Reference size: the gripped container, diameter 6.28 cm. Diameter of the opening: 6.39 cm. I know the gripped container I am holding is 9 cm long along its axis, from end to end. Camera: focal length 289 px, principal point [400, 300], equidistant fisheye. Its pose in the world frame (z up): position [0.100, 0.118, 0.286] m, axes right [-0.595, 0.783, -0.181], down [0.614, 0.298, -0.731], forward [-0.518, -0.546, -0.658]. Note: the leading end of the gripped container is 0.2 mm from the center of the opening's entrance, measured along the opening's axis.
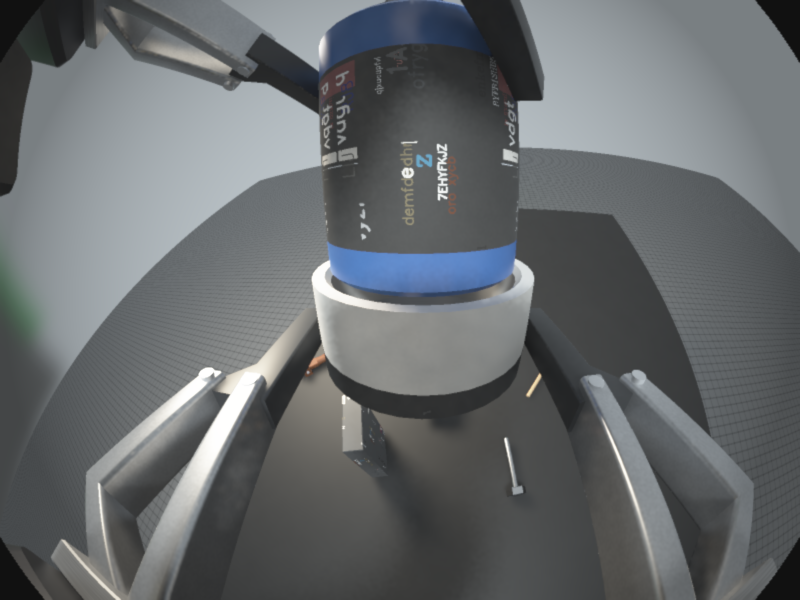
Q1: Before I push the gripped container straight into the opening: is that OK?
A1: Yes. It's lined up and straight, so slide it straight in.
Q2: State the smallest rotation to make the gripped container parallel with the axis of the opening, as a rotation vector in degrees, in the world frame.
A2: [0, 0, 0]
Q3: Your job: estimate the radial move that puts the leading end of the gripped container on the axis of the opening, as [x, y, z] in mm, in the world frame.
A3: [-0.1, 0.3, 0.0]
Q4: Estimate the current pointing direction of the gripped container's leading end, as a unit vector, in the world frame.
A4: [0.34, 0.09, -0.94]
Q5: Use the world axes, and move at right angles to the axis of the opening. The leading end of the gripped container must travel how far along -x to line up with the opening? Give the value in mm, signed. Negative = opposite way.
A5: 0.1
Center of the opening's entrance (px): [422, 265]
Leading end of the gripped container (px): [422, 264]
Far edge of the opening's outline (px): [422, 245]
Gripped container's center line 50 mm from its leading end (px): [418, 118]
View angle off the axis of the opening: 73.8°
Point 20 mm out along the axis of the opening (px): [422, 207]
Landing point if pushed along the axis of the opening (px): [422, 265]
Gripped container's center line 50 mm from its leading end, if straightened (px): [418, 118]
